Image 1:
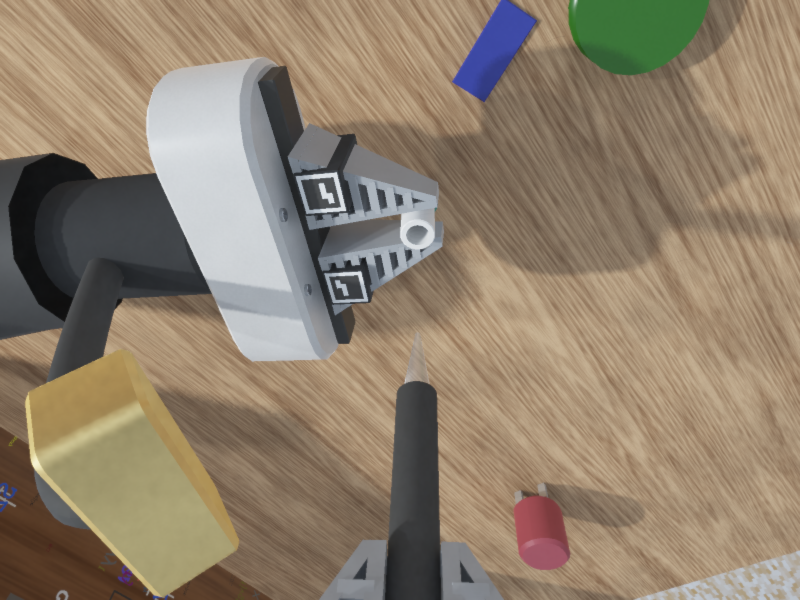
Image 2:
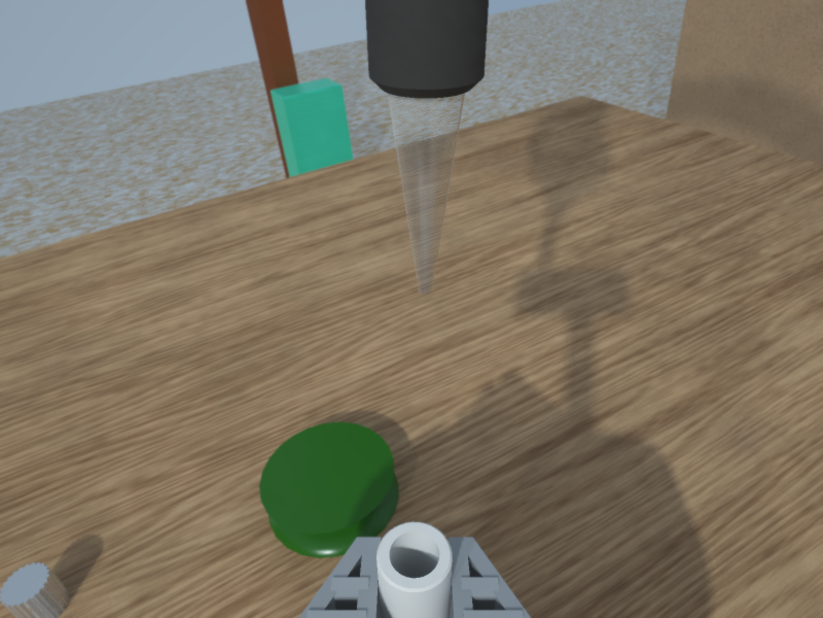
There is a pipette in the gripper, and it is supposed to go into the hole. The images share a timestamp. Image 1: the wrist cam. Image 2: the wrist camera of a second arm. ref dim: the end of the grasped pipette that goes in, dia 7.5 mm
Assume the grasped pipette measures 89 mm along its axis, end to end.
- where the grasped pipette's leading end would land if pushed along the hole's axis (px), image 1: (419, 238)
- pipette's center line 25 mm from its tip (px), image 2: (426, 62)
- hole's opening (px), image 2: (414, 553)
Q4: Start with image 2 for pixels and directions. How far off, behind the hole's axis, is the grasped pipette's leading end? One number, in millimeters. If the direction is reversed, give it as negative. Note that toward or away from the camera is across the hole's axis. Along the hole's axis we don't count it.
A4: +0.4
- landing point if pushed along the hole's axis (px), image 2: (423, 551)
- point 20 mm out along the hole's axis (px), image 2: (413, 478)
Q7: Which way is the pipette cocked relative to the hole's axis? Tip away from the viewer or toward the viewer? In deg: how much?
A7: away, 0.1 deg
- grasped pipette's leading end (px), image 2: (425, 290)
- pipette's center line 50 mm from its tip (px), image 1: (415, 482)
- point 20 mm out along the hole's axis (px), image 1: (417, 265)
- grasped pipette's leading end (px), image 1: (417, 334)
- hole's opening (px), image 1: (417, 235)
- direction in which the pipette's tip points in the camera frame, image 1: [0.03, -0.62, 0.79]
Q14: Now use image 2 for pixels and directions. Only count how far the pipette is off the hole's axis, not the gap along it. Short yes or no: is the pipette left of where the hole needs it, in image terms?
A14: No
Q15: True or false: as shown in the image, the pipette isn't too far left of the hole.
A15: True
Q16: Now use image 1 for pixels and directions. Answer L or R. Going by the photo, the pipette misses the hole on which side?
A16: R
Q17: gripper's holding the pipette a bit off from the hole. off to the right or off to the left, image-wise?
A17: to the right
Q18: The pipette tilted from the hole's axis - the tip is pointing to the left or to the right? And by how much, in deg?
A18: right, 0.1 deg
